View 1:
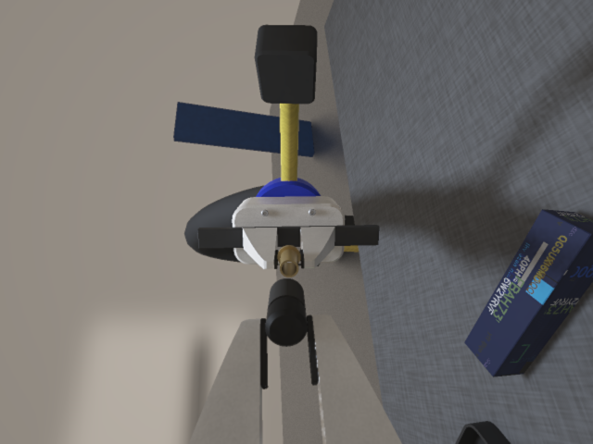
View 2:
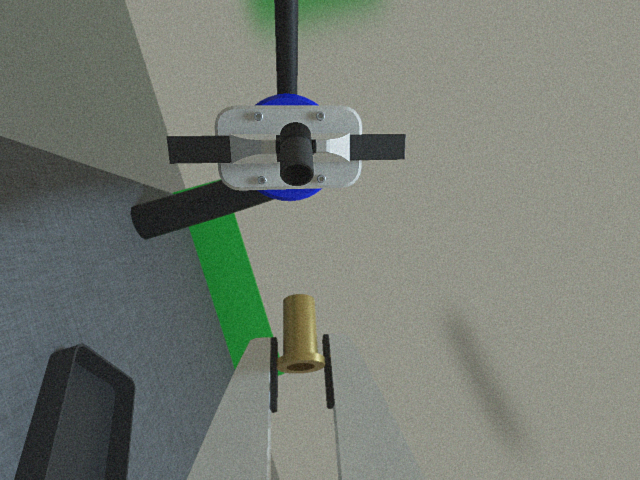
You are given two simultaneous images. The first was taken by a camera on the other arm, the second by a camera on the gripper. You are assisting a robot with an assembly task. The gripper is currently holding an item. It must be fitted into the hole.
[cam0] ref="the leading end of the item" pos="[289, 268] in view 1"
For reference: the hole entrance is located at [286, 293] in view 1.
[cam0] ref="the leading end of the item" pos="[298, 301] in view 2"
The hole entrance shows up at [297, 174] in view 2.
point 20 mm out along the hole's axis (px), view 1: [287, 272]
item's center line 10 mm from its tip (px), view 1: [289, 262]
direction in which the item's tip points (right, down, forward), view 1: [0.02, 0.23, -0.97]
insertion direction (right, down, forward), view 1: [0.02, 0.23, -0.97]
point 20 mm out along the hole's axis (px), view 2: [298, 217]
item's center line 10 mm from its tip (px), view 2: [299, 332]
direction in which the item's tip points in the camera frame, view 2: [-0.07, -0.81, 0.58]
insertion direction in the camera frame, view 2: [-0.07, -0.81, 0.58]
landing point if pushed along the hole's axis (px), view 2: [295, 191]
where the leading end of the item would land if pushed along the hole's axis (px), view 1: [289, 314]
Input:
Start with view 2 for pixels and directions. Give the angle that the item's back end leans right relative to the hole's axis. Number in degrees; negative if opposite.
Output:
0
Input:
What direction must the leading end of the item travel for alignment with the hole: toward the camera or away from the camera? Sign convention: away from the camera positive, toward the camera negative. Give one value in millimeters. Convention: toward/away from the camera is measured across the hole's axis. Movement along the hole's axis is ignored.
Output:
-8.6
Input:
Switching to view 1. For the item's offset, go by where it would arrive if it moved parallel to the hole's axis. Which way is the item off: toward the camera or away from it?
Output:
Away from the camera, 8.6 mm.
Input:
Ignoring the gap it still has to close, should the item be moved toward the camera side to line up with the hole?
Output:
Yes
